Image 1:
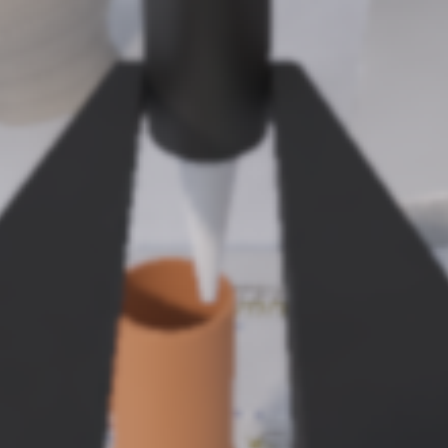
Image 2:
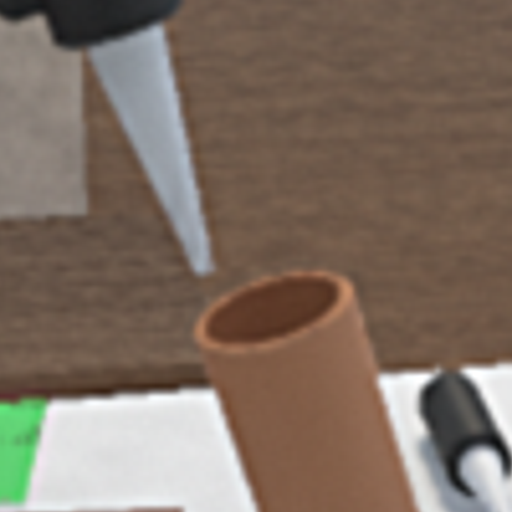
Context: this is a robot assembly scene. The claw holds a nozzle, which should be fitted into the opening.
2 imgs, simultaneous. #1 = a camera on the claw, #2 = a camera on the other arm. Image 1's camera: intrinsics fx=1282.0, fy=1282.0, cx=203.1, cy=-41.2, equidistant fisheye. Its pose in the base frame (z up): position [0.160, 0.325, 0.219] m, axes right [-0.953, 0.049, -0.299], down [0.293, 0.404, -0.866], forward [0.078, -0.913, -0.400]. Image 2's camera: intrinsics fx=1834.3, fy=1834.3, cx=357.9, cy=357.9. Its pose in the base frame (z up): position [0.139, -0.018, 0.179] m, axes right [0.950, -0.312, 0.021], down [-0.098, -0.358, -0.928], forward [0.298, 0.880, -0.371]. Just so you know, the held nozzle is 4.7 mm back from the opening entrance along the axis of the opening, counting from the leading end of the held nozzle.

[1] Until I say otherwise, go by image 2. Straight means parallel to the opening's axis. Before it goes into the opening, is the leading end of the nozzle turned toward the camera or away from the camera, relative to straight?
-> toward
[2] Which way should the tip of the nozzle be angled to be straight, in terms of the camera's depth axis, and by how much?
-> Away from the camera, 6°
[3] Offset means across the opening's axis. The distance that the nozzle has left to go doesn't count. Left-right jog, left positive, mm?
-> -6.1 mm
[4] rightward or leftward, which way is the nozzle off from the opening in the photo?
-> leftward
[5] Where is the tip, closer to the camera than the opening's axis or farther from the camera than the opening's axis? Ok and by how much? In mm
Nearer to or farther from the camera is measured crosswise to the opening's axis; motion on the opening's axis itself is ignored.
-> 6.0 mm farther
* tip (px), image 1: (208, 297)
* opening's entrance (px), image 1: (170, 294)
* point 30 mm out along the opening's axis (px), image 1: (167, 121)
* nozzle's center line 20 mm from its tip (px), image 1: (208, 190)
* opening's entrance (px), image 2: (272, 309)
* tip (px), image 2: (205, 271)
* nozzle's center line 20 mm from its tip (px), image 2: (150, 113)
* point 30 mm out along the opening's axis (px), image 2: (194, 72)
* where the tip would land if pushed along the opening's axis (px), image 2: (216, 306)
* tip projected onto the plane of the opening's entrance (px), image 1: (208, 322)
